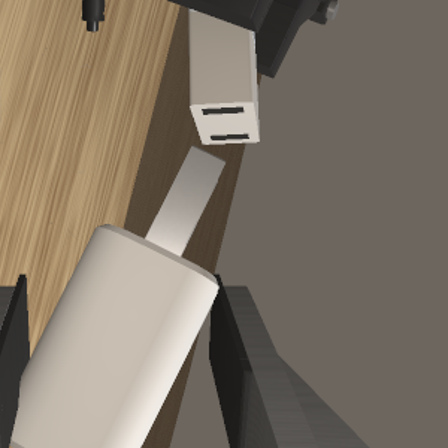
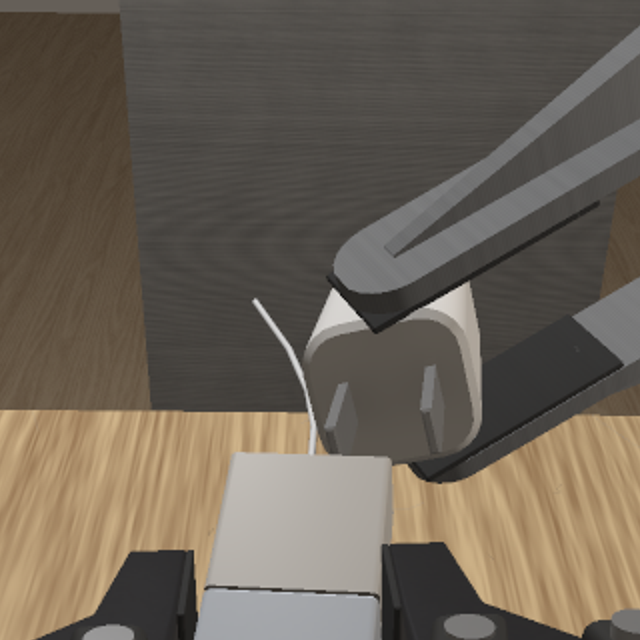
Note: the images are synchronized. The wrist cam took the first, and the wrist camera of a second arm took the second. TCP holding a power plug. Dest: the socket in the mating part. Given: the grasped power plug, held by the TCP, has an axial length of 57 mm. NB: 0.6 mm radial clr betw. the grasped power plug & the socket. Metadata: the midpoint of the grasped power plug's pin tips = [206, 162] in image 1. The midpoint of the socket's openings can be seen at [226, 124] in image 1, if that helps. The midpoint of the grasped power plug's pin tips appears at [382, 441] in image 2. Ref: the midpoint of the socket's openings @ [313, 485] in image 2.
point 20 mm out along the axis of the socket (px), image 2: [330, 370]
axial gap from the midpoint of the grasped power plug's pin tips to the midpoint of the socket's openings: 10 mm
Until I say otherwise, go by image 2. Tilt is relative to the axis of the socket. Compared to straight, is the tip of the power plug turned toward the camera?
Yes
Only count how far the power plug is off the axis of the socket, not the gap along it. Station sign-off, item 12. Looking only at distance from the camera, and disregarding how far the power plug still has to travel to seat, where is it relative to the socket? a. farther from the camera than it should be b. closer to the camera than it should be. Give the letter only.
a
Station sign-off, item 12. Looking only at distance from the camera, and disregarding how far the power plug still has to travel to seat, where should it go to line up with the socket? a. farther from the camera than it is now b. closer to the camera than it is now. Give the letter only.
b
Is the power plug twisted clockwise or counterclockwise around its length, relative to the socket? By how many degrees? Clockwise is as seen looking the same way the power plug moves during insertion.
clockwise, 13°
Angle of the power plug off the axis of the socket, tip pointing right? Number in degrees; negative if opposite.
-3
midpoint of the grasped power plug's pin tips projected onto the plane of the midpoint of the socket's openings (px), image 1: [205, 108]
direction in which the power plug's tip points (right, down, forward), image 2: [-0.12, 0.40, -0.91]
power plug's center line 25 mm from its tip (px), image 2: [394, 379]
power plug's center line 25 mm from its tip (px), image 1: [142, 290]
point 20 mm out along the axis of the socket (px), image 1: [228, 226]
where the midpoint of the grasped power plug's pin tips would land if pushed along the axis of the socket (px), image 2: [376, 503]
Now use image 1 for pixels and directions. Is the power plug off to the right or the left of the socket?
It's off to the left.
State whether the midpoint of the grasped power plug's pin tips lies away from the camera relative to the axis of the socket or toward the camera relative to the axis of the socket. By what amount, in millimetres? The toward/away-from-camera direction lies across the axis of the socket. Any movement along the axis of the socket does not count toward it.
toward, 7 mm
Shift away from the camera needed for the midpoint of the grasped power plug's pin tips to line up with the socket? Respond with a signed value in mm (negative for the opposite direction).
7
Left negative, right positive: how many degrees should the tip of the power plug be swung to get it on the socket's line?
-26°
